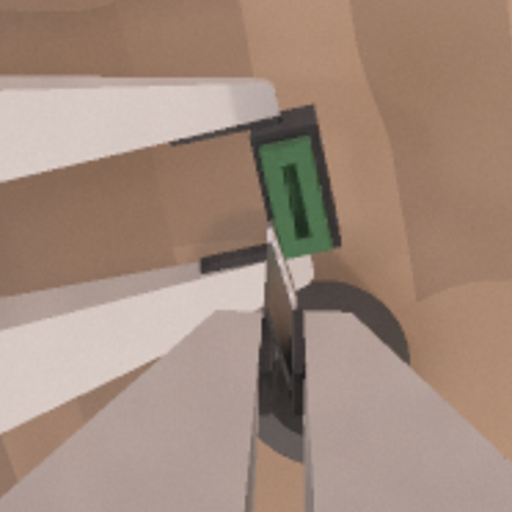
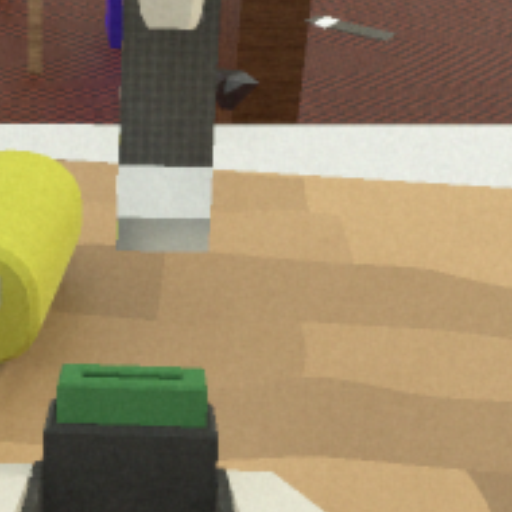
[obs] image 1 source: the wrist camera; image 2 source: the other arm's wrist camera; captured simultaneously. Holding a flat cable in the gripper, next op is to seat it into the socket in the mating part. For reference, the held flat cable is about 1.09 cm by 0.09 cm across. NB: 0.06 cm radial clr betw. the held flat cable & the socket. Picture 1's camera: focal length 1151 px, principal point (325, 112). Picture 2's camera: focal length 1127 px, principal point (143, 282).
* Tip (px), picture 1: (281, 255)
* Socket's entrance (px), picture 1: (296, 202)
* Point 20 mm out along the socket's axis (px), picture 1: (297, 239)
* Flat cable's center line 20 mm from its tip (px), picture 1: (280, 304)
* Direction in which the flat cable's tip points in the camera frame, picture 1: [-0.03, -0.19, 0.98]
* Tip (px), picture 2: (162, 250)
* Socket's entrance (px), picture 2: (132, 374)
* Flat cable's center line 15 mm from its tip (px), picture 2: (167, 122)
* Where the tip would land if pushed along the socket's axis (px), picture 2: (156, 383)
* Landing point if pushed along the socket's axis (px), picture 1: (282, 223)
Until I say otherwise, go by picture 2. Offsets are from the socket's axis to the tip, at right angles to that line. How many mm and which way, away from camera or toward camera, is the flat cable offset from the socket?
2.8 mm toward the camera.
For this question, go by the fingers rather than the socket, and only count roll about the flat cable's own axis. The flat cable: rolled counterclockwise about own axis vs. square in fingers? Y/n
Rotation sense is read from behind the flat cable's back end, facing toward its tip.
Yes
